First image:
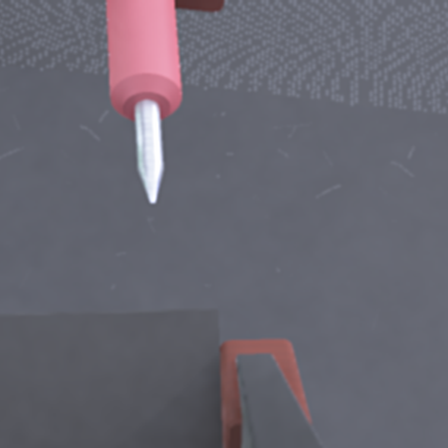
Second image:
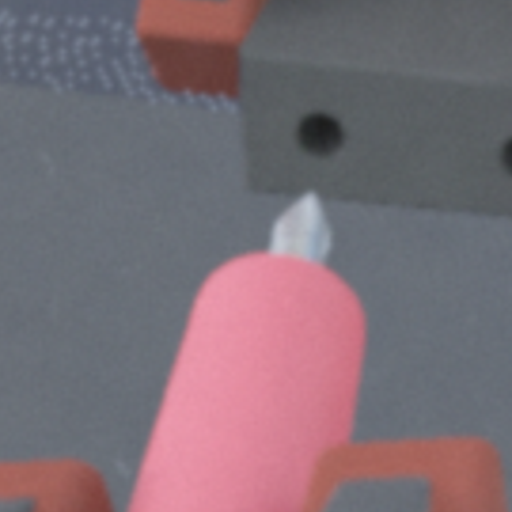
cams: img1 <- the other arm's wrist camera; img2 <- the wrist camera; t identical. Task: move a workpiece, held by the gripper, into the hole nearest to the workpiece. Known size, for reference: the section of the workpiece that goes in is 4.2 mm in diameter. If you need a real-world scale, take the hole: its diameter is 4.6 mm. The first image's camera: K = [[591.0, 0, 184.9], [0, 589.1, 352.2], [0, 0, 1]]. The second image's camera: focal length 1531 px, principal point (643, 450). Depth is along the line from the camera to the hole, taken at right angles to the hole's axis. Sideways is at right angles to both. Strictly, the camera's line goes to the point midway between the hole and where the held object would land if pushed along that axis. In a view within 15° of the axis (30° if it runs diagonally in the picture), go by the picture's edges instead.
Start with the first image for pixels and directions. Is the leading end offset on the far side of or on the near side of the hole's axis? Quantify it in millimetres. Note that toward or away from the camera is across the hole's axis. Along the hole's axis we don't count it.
3.0 mm to the near side
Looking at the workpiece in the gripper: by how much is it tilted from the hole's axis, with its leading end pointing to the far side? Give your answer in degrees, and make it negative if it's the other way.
-3
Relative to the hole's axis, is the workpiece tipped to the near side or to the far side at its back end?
far side
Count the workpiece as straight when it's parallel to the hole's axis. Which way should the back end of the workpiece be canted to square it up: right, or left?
It should be canted right.
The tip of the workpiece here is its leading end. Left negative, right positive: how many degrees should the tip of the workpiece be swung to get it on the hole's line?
-3°
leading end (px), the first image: (152, 203)
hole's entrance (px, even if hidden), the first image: (169, 322)
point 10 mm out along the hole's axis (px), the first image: (168, 264)
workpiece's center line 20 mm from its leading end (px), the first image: (146, 100)
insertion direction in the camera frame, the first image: [0.02, 0.97, -0.22]
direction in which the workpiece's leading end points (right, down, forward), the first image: [0.07, 0.96, -0.26]
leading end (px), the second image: (311, 196)
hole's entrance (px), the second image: (321, 136)
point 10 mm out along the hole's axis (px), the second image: (303, 180)
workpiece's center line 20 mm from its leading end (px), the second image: (281, 323)
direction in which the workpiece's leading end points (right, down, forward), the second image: [-0.06, -0.60, 0.80]
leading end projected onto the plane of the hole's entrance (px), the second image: (345, 108)
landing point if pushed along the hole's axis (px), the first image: (153, 317)
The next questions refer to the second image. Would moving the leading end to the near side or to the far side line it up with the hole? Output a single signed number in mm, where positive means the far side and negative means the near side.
+3.8
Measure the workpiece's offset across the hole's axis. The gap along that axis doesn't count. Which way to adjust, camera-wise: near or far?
Far.
